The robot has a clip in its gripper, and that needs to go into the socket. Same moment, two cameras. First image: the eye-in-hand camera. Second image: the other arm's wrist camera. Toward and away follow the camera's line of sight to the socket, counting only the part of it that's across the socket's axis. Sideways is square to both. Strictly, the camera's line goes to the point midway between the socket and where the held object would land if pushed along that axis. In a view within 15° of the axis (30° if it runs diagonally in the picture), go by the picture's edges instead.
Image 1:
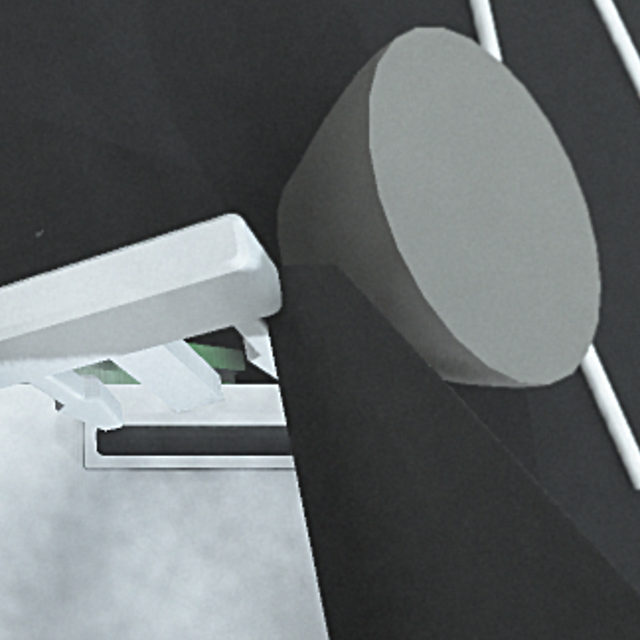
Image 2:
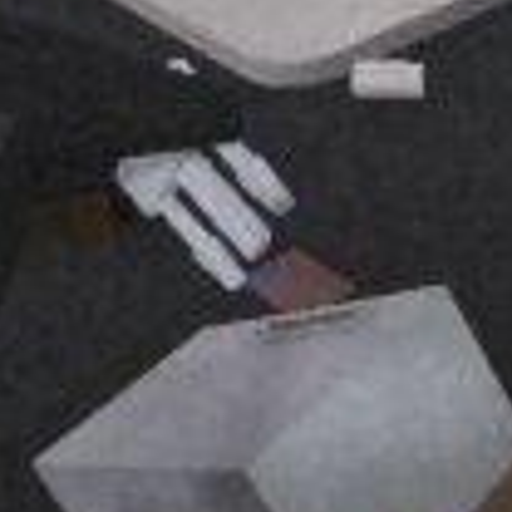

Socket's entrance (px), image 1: (208, 440)
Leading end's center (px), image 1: (199, 394)
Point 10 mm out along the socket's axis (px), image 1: (218, 426)
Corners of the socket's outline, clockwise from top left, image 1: (96, 425), (319, 425), (322, 455), (96, 455)
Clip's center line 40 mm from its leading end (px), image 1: (85, 295)
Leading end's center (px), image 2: (262, 248)
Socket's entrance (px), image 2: (304, 322)
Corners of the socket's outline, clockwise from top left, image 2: (249, 336), (263, 324), (365, 306), (351, 319)
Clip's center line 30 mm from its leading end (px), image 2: (178, 156)
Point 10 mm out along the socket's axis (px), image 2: (282, 285)
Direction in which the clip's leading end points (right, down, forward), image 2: [0.68, 0.68, -0.27]
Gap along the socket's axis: 19 mm
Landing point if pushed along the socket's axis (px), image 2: (302, 317)
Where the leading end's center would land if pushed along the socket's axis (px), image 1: (184, 423)
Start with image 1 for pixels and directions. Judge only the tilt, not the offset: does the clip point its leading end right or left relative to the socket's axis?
Right
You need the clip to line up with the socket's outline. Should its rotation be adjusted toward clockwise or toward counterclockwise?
It should be adjusted toward clockwise.
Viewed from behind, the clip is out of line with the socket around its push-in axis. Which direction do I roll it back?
Clockwise
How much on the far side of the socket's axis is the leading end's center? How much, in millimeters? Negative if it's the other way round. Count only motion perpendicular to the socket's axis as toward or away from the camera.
0
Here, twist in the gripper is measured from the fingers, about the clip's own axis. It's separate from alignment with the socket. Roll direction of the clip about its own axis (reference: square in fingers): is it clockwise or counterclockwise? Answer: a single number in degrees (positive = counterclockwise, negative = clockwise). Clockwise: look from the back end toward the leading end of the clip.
5
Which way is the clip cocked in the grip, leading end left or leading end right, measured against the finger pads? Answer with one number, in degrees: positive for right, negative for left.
28
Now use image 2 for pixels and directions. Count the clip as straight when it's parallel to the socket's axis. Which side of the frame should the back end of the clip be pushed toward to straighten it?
Right
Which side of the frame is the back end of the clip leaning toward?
Left
